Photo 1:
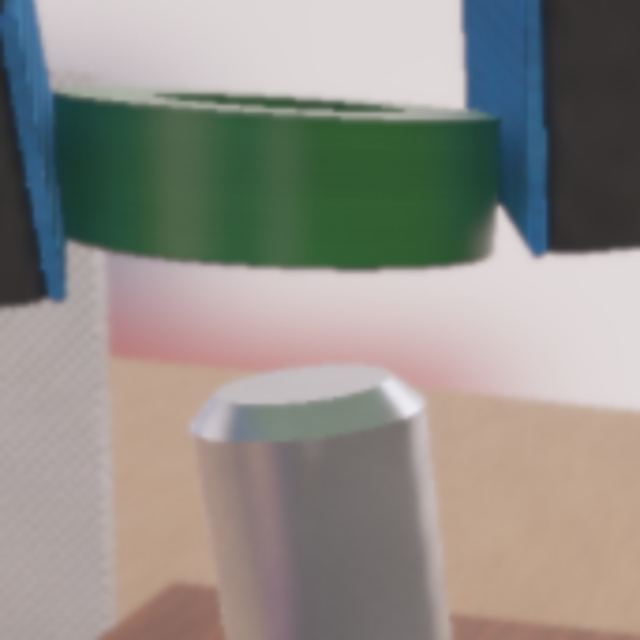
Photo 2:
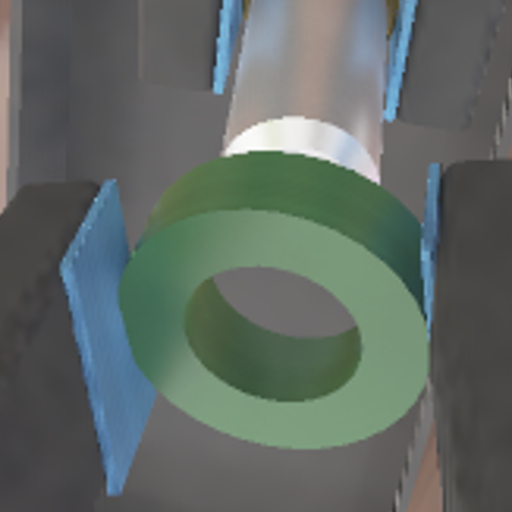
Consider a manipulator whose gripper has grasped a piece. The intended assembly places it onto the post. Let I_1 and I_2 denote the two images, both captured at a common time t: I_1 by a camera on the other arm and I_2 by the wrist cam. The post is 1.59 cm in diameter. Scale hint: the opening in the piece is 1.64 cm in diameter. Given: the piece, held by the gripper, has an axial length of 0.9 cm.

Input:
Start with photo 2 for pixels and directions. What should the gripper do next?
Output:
Swing the piece's rear end 8° to the right, pivoting on its leading end. Shift the piece 0.6 mm to the left and 2.2 mm nearer to the camera. Then guide it straight on.
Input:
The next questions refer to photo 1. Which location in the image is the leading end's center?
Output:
[280, 243]
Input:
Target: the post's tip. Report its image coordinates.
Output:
[303, 383]
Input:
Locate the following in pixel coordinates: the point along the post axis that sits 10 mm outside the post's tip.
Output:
[282, 231]
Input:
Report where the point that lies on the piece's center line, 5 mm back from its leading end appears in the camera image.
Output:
[281, 164]
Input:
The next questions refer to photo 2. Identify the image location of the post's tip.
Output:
[297, 197]
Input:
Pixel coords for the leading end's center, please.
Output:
[294, 273]
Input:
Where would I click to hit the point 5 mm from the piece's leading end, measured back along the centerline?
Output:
[282, 308]
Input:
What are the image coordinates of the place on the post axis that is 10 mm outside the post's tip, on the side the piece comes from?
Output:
[289, 261]
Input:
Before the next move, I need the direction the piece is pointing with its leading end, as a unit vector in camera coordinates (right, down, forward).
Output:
[0.15, -0.62, 0.77]
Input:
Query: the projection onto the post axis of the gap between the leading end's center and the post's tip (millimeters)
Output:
9.0
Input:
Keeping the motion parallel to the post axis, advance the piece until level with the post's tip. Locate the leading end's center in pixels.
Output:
[301, 215]
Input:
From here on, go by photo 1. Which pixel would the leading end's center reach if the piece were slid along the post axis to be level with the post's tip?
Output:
[300, 377]
